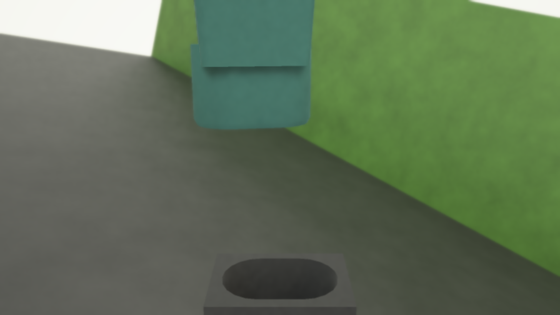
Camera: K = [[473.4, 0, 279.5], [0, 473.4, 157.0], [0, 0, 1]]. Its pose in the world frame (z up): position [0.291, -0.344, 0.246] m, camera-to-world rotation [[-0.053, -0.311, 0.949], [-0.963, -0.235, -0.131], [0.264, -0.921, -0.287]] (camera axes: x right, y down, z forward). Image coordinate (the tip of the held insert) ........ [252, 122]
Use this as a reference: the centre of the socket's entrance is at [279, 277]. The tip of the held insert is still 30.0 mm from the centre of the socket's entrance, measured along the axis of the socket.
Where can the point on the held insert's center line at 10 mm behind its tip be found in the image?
[251, 59]

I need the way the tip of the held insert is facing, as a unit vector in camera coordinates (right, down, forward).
[0.00, 0.97, 0.25]

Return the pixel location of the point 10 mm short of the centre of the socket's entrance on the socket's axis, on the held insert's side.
[279, 228]

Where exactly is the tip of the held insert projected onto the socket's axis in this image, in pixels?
[279, 119]

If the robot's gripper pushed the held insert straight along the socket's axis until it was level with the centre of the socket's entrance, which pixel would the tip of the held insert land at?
[255, 284]

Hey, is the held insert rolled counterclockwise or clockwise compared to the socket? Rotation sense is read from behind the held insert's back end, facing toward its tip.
Counterclockwise

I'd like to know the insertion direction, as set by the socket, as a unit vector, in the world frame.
[-0.02, -0.26, -0.96]

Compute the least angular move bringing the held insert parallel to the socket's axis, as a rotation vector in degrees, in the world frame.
[0, -3, 1]

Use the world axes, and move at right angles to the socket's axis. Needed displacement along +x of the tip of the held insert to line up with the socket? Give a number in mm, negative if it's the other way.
+2.0

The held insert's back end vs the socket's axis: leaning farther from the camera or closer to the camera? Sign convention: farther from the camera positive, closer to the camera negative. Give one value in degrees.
+3

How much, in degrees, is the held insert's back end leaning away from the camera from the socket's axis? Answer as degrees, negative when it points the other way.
+3

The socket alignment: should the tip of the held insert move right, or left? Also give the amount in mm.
4.5 mm right

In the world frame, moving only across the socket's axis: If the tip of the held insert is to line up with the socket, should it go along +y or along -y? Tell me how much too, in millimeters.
4.4 mm -y

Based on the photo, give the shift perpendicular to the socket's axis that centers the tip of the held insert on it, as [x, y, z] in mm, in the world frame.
[2.0, -4.4, 1.2]

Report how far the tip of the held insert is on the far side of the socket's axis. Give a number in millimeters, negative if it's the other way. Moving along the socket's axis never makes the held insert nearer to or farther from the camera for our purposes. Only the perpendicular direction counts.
-2.1

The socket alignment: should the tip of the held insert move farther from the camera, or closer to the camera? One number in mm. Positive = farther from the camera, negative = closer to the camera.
+2.1

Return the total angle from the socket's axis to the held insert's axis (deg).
3
